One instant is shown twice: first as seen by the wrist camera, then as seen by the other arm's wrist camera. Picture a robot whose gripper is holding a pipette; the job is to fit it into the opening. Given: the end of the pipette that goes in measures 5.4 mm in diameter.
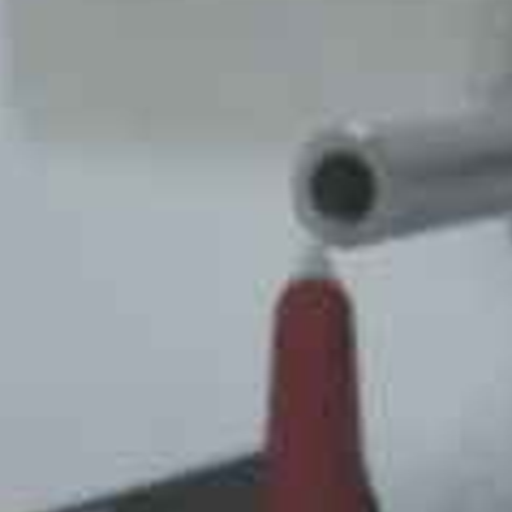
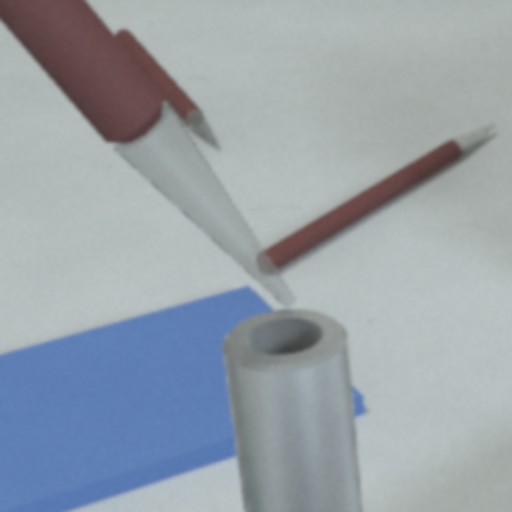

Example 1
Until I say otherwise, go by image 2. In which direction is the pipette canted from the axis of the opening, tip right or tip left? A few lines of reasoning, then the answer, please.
Tip at (290, 303)
20 mm back along its center line: (132, 115)
If it were straight, that would be at (265, 68)
The difference has a component of 138.3 px left
At about 13.64 px/mm, that's 138.3 / 13.64 = 10.1 mm
Its tail end leans asin(10.1 / 20) = 30° that way, so its tip points right
Answer: Right
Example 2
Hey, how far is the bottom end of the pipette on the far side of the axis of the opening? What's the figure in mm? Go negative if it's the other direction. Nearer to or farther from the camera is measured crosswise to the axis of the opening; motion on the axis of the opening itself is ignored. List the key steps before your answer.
Image 2: tip at (290, 303), opening at (284, 336)
Image 1: tip at (314, 239), opening at (341, 188)
Let g be the gap along the axis, d the offset away from image 2's camera, and s the offset to the right in image 2
s ≈ 0.8 mm
In image 2 it looks 2.6 mm out along the axis: 0.88 g + 0.48 d = 2.6
In image 1 it looks 3.6 mm across the axis (down is positive): 0.87 d - 0.49 s = 3.6
Solving: g = 0.5 mm, d = 4.6 mm
Answer: +4.6
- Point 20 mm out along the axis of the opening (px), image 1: (204, 208)
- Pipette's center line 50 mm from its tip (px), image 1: (314, 487)
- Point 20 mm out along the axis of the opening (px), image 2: (258, 96)
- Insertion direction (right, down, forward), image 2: [0.01, 0.86, 0.51]
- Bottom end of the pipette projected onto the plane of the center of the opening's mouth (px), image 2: (291, 307)
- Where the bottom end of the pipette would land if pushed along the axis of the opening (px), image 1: (316, 238)
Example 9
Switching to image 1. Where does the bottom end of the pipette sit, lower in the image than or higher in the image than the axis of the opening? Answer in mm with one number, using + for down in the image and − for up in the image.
+3.6
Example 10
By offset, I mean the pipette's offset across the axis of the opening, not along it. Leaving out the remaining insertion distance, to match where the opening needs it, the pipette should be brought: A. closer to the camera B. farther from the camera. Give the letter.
A
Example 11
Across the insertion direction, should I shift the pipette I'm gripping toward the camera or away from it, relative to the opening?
I should shift it toward the camera.
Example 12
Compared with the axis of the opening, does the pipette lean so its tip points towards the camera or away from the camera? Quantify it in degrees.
Away, 27°
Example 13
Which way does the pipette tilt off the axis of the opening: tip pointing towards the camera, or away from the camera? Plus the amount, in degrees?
Away, 27°
